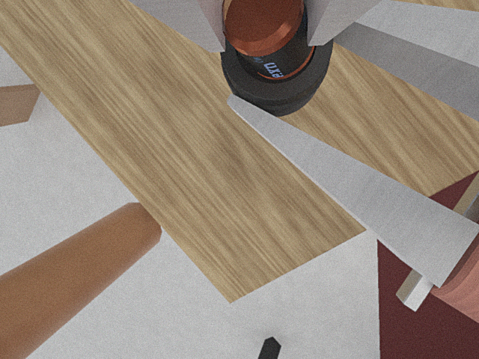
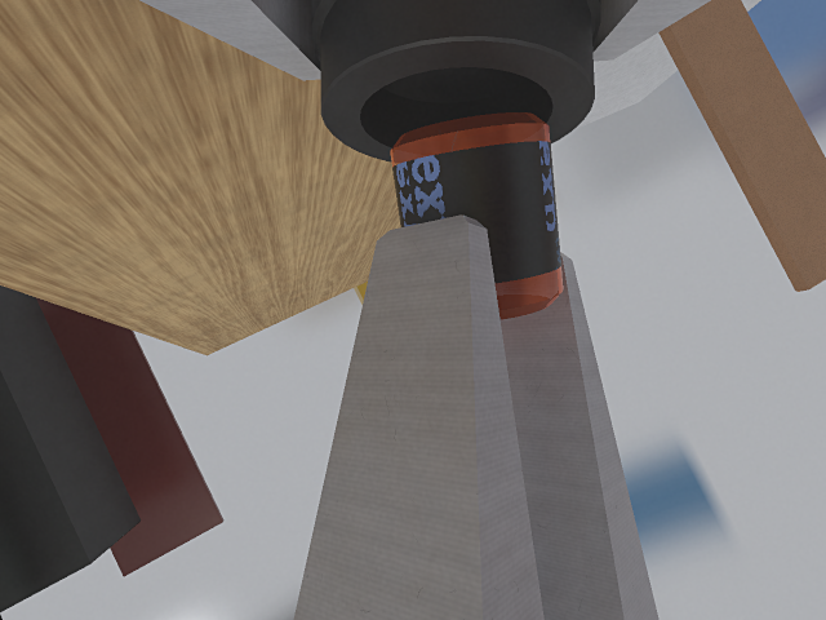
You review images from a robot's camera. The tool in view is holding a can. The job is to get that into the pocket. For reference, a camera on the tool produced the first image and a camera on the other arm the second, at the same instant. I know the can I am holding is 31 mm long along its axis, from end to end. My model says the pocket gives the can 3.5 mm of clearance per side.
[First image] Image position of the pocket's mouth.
[275, 42]

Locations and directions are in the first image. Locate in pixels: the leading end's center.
[281, 48]

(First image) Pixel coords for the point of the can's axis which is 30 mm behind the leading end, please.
[257, 6]

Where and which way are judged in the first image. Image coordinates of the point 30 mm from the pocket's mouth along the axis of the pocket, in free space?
[277, 2]

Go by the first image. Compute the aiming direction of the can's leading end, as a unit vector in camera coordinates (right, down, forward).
[0.38, 0.02, 0.92]

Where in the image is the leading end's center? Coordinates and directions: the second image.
[466, 128]

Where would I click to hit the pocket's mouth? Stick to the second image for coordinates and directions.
[455, 119]

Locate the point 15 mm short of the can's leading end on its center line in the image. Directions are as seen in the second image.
[476, 218]

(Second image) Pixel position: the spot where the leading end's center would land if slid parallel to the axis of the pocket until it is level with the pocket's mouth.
[465, 108]

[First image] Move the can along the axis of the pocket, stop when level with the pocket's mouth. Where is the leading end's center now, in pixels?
[281, 51]

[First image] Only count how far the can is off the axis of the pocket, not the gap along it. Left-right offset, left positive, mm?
-3 mm

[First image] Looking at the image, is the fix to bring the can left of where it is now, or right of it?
The fix is to bring it left.

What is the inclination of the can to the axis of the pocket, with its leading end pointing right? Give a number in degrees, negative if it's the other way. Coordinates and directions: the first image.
17

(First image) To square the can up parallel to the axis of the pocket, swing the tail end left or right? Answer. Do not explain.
right

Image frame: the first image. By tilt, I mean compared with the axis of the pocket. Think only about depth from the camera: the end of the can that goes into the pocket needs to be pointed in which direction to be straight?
Away from the camera

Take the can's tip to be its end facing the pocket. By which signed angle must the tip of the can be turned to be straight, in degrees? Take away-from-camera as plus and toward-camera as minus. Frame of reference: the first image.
+2°

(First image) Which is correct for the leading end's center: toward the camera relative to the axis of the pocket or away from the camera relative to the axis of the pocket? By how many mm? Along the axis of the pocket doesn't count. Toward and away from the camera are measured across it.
toward, 3 mm

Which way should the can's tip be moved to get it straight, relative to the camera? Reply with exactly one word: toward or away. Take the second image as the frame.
away
